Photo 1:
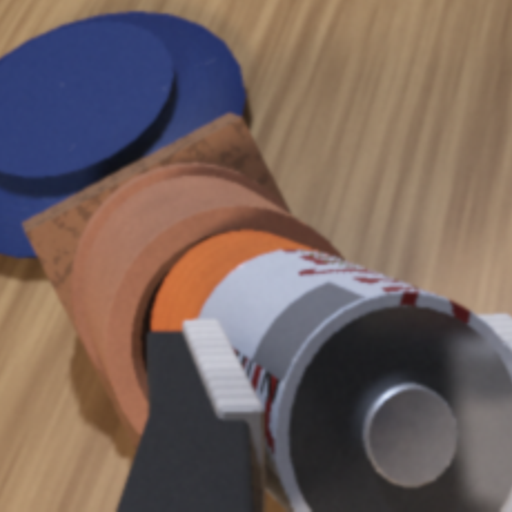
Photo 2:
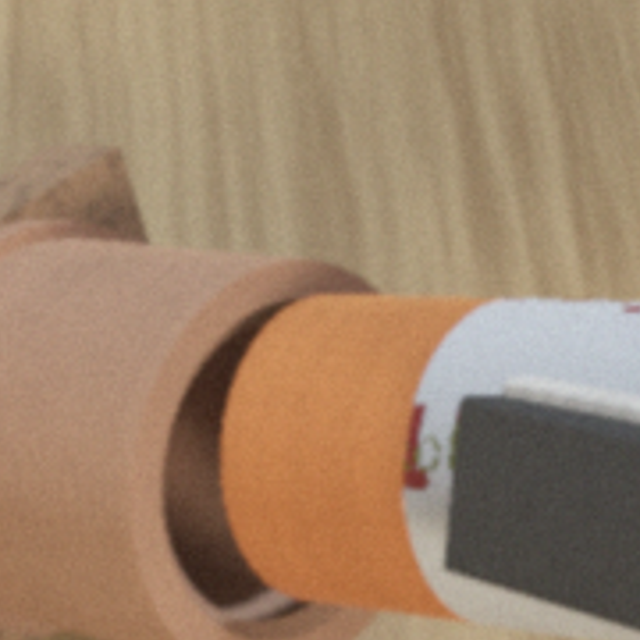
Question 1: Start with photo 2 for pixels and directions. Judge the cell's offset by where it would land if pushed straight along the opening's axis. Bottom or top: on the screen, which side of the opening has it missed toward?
top

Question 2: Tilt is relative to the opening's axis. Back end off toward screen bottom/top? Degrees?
Toward screen top, 4°

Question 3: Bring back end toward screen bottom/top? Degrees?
Toward screen bottom, 4°

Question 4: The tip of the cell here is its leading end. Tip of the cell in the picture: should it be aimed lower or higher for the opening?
higher

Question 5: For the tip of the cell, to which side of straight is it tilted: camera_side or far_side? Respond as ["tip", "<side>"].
["tip", "camera_side"]

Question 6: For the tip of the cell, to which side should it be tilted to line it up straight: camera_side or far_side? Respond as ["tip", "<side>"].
["tip", "far_side"]

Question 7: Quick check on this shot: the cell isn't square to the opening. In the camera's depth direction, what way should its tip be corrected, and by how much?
Away from the camera, 4°
